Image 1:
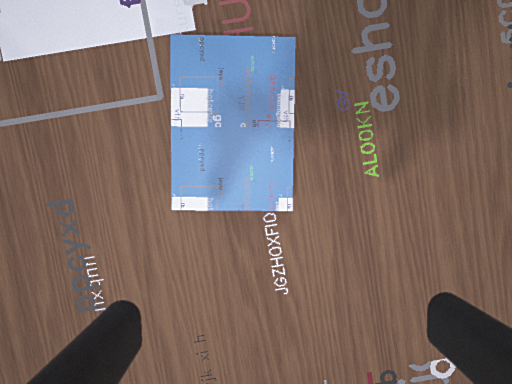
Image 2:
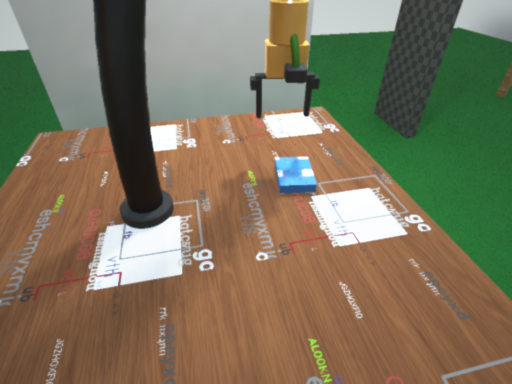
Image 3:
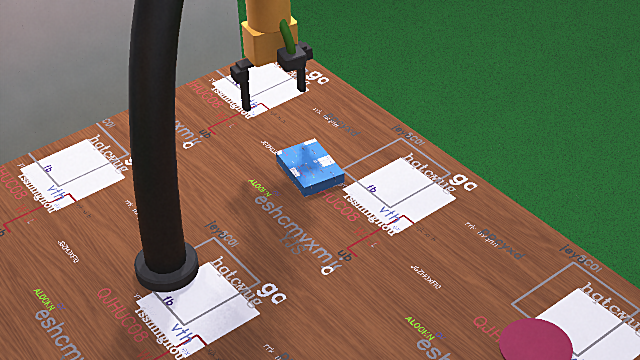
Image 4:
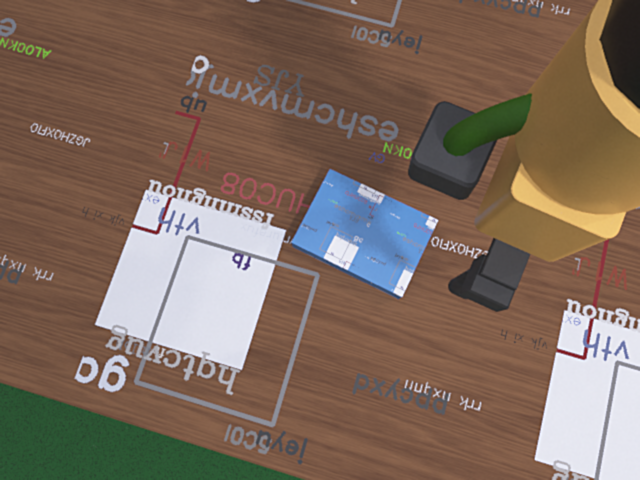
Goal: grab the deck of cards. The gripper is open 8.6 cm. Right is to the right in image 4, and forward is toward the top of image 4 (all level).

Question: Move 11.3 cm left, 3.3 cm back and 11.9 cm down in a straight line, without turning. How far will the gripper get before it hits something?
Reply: About 11.9 cm
